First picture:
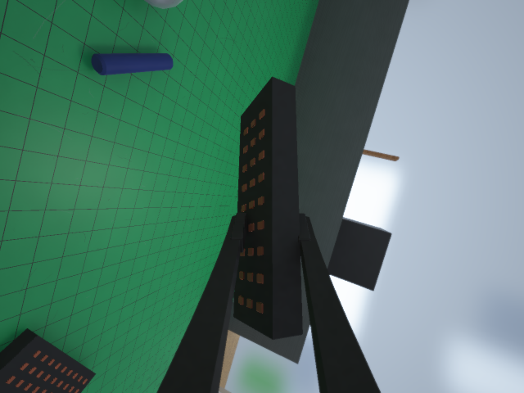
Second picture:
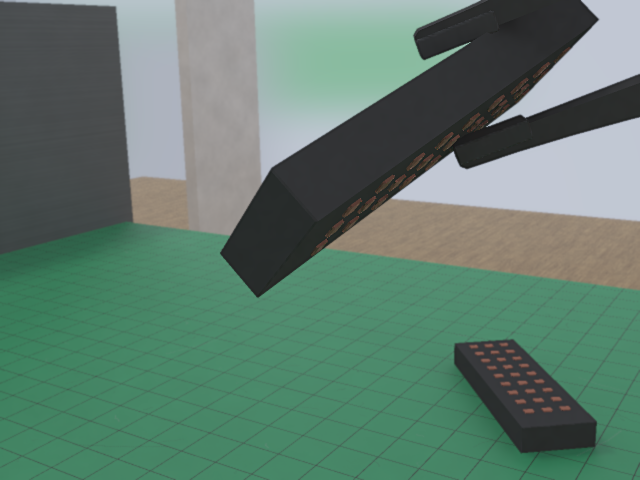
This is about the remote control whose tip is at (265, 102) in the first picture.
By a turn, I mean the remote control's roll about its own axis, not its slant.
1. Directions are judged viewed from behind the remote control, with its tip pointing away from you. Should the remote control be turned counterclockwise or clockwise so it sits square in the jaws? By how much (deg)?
30° counterclockwise
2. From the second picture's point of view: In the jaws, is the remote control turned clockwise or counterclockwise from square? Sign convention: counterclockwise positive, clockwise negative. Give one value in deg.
30
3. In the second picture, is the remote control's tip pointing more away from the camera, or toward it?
toward
